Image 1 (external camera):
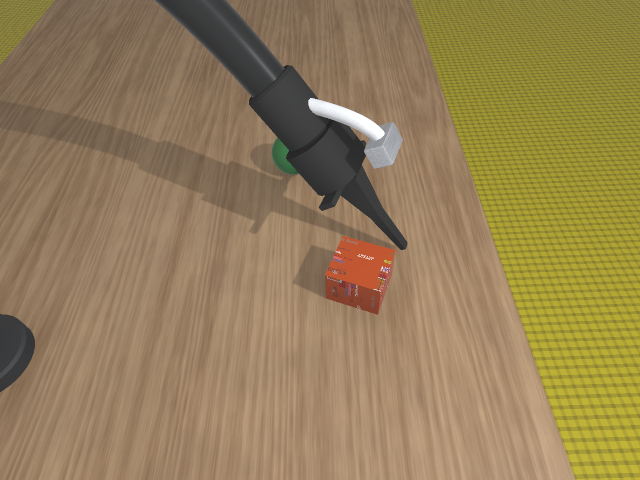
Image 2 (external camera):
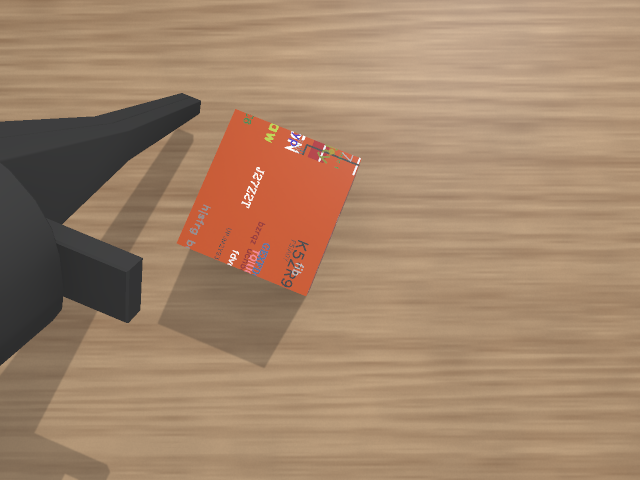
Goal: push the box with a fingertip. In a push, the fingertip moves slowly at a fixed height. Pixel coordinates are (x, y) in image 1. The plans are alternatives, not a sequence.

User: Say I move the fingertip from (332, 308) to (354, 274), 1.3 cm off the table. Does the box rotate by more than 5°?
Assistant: Yes.

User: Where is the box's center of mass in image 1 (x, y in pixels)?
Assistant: (360, 274)

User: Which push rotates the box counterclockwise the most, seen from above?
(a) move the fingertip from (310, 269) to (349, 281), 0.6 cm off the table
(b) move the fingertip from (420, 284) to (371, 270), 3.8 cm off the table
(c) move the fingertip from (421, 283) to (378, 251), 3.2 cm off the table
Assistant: (c)
